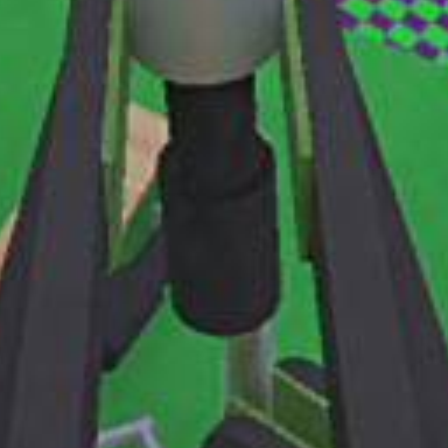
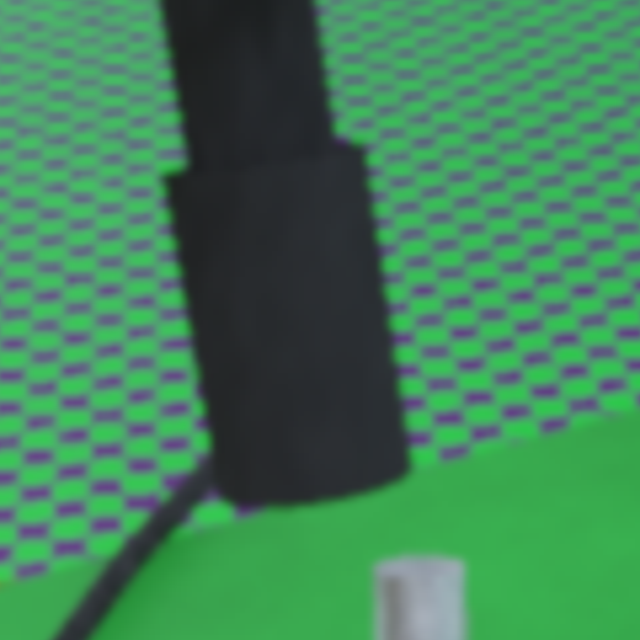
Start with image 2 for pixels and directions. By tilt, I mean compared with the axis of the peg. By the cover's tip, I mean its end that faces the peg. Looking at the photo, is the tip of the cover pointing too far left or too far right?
It's pointing too far right.
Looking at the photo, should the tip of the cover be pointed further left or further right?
It should be pointed further left.
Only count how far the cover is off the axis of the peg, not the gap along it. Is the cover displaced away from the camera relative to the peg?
No
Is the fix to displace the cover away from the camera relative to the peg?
Yes
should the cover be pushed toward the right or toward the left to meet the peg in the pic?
toward the right
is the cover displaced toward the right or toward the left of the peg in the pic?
toward the left
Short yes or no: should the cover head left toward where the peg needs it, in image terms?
No
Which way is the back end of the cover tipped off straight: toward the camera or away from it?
The back end is tipped toward the camera.
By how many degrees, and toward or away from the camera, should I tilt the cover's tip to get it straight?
1.6 degrees, toward the camera.
